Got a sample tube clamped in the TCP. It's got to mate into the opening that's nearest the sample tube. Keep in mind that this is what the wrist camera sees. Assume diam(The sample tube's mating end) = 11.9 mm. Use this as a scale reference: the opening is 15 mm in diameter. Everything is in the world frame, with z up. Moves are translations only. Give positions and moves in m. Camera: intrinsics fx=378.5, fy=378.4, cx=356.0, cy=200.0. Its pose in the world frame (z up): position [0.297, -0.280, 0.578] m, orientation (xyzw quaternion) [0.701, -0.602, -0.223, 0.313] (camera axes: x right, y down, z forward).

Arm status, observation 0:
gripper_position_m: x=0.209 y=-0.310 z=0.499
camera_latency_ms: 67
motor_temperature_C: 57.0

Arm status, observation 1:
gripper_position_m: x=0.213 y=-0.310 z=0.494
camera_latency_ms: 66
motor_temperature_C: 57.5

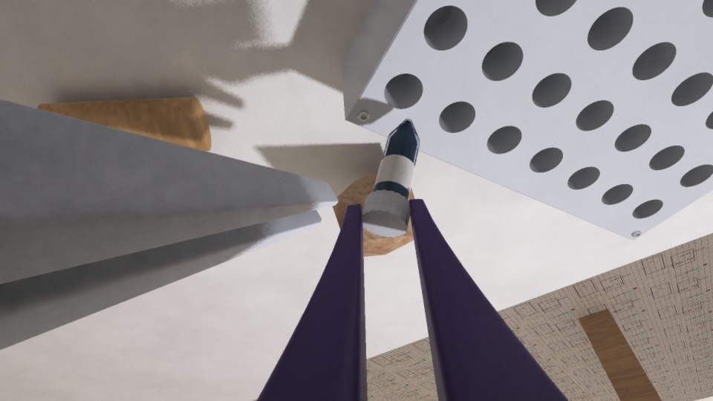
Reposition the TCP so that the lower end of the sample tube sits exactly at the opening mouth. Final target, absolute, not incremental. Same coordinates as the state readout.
x=0.220 y=-0.308 z=0.484
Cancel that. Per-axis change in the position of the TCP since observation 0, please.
x=0.004 y=0.000 z=-0.005
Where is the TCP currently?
x=0.213 y=-0.310 z=0.494
